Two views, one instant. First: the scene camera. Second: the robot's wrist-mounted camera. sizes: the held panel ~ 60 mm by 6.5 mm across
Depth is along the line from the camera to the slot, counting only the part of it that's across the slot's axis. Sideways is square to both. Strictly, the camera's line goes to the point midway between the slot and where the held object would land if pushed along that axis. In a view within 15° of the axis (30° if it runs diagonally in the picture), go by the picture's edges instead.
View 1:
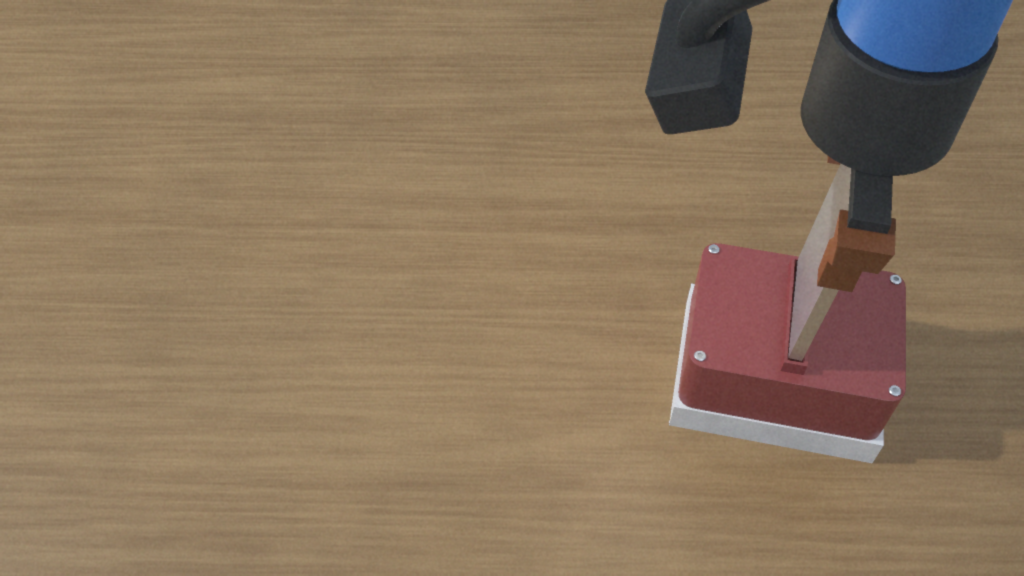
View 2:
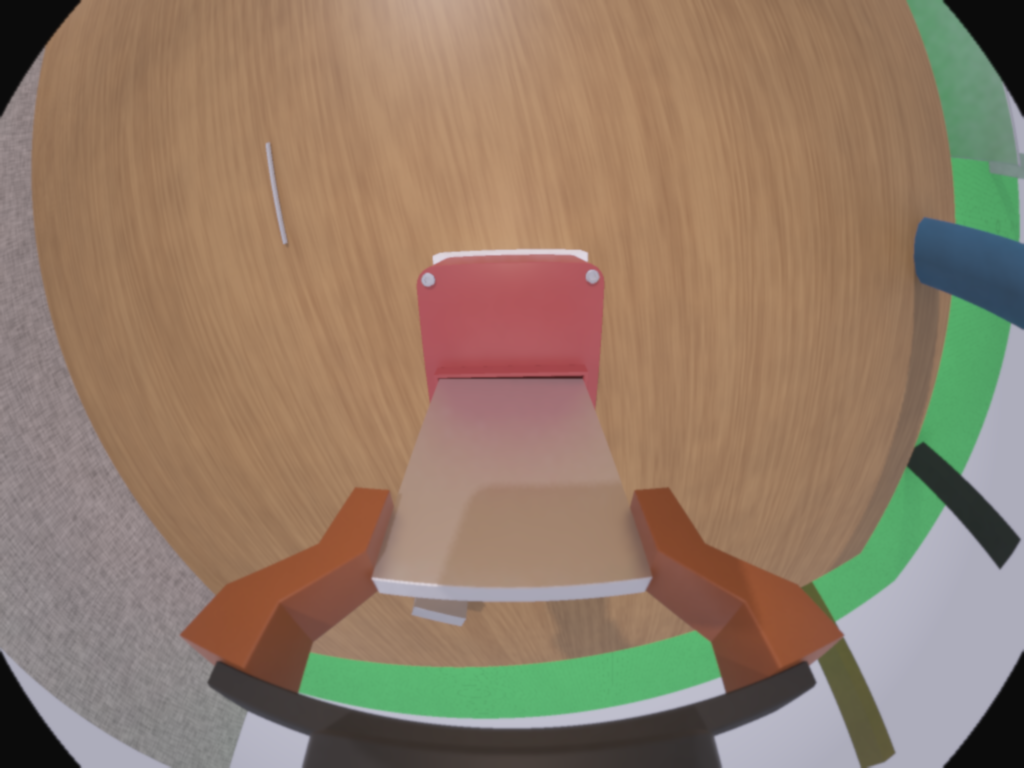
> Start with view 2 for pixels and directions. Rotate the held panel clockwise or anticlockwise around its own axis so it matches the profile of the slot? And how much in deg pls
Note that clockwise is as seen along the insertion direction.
Anticlockwise, 1.1°

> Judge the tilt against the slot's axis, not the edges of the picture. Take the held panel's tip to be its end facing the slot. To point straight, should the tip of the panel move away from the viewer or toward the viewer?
away

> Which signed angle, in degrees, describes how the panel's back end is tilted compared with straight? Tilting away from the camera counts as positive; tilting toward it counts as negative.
+2.4°

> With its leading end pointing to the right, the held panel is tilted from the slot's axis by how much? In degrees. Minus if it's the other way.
-0.2

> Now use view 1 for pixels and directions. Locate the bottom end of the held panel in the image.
(799, 308)

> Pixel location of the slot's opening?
(799, 308)

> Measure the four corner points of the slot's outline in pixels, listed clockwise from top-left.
(795, 259), (810, 261), (803, 362), (788, 359)

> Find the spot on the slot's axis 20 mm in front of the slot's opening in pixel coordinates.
(808, 285)

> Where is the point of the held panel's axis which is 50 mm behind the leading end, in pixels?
(829, 247)

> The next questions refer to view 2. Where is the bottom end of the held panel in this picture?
(511, 385)

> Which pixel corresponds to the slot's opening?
(511, 385)

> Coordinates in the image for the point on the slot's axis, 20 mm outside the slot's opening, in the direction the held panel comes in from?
(511, 408)

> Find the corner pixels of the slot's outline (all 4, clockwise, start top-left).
(438, 378), (583, 376), (582, 391), (440, 394)

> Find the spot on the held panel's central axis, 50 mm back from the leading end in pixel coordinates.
(511, 464)

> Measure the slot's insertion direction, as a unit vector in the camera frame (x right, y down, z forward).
[0.00, -0.43, 0.90]

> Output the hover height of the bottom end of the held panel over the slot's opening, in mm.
0.4 mm

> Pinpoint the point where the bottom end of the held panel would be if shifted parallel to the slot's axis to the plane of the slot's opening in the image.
(511, 385)

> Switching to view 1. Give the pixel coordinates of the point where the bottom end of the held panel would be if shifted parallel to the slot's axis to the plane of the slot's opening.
(799, 308)
